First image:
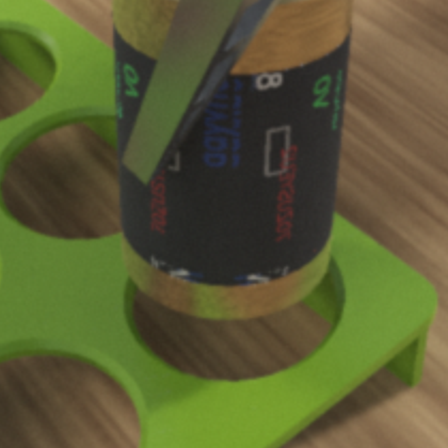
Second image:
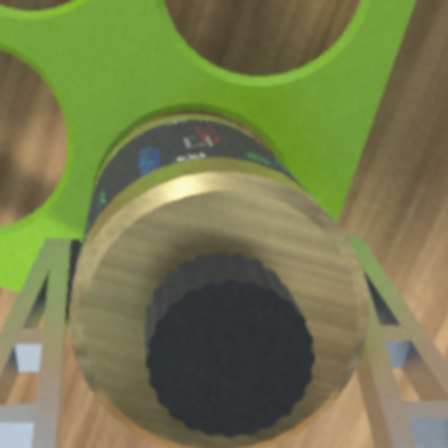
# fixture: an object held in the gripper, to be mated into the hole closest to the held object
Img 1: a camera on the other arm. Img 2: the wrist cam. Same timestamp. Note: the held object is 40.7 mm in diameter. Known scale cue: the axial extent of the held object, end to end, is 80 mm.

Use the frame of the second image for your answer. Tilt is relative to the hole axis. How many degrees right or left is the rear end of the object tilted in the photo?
8° right.

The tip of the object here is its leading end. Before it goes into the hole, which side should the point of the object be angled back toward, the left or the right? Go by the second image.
It should be angled back toward the right.

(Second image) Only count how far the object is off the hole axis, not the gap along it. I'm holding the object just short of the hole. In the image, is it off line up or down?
up

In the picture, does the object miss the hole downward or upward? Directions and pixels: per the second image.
It misses upward in the picture.

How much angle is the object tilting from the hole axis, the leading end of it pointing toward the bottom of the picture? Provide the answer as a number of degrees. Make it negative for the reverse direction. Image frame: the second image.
1

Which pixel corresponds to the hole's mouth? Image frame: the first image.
(233, 293)

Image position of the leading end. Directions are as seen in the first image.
(225, 255)

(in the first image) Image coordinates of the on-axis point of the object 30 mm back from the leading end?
(229, 129)

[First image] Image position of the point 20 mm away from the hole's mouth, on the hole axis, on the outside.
(229, 225)

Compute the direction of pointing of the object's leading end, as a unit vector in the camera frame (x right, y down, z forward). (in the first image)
[-0.01, 0.84, 0.55]

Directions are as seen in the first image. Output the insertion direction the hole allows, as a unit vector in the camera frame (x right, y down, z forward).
[0.06, 0.76, 0.64]

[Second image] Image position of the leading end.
(188, 210)

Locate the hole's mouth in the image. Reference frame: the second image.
(192, 206)

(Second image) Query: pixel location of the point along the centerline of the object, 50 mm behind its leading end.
(209, 284)

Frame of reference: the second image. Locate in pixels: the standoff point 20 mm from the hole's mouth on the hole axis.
(184, 229)

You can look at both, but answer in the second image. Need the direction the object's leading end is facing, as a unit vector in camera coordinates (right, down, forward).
[-0.01, -0.25, 0.97]

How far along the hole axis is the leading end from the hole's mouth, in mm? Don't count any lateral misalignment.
11 mm

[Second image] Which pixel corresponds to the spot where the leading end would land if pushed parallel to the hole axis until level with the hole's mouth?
(192, 199)

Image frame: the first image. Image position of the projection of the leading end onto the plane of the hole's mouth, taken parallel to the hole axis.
(228, 290)
